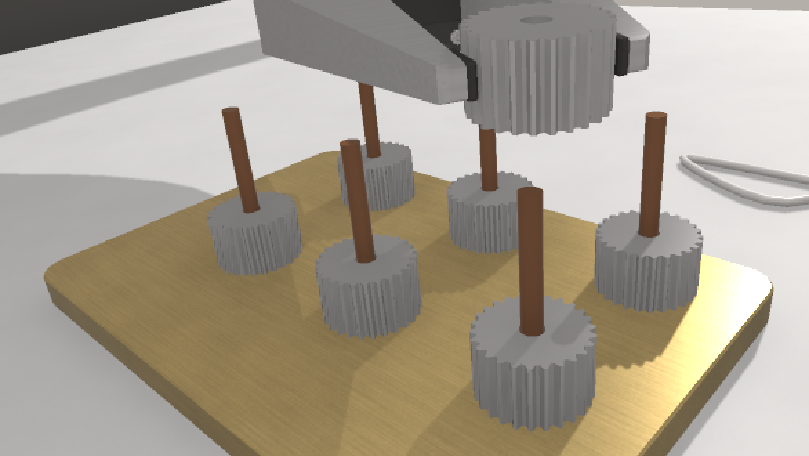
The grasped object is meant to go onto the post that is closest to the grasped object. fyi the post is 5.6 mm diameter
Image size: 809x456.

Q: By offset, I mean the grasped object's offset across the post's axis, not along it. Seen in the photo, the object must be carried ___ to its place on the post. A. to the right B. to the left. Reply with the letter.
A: B
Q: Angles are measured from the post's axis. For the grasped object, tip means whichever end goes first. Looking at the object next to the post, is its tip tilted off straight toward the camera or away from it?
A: Its tip is tilted off away from the camera.
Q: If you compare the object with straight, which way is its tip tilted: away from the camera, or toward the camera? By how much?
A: Away from the camera, 3 degrees
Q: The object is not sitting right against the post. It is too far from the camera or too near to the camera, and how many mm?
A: Too far from the camera, by 2 mm.
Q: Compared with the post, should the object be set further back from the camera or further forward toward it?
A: Further forward
